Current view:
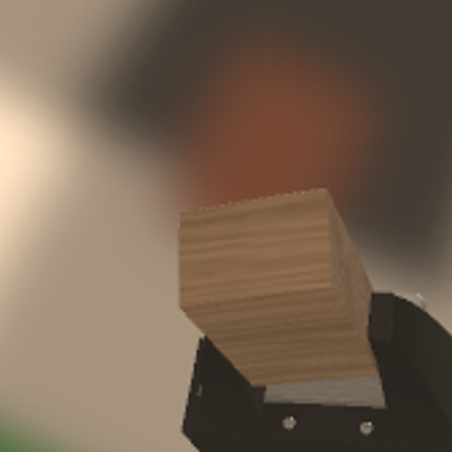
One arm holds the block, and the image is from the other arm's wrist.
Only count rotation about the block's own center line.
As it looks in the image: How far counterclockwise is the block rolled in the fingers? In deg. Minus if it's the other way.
+7

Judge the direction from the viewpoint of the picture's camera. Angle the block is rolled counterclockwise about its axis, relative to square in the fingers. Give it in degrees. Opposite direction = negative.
+7
